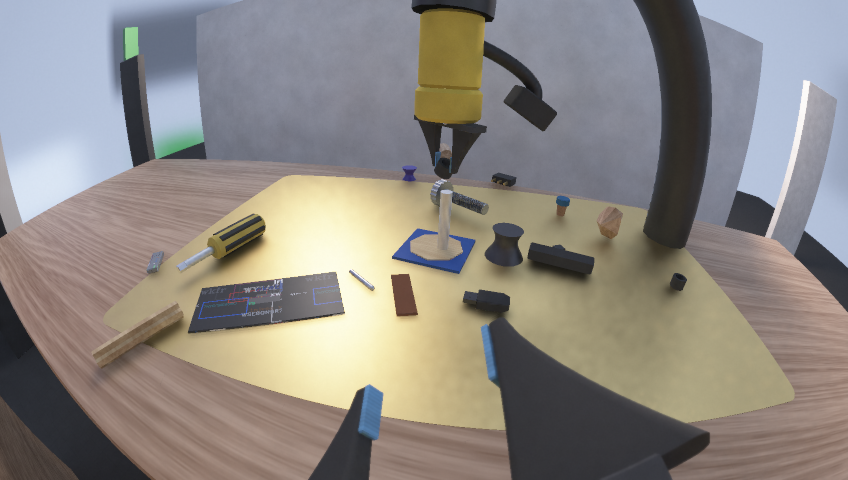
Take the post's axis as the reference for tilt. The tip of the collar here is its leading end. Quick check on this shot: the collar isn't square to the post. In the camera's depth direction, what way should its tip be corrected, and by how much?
Toward the camera, 19°

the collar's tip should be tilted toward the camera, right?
yes

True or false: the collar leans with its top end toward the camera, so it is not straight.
True

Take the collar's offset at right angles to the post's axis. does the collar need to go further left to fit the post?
no

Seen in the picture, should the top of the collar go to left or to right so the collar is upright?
left
